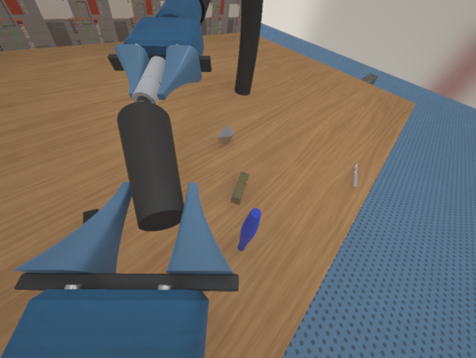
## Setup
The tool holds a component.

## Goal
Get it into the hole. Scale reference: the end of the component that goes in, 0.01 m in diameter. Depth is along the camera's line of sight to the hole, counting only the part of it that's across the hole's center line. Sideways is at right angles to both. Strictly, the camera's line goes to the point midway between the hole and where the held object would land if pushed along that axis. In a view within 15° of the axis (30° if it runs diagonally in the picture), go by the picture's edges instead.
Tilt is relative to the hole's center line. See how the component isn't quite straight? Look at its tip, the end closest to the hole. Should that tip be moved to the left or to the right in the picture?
Right
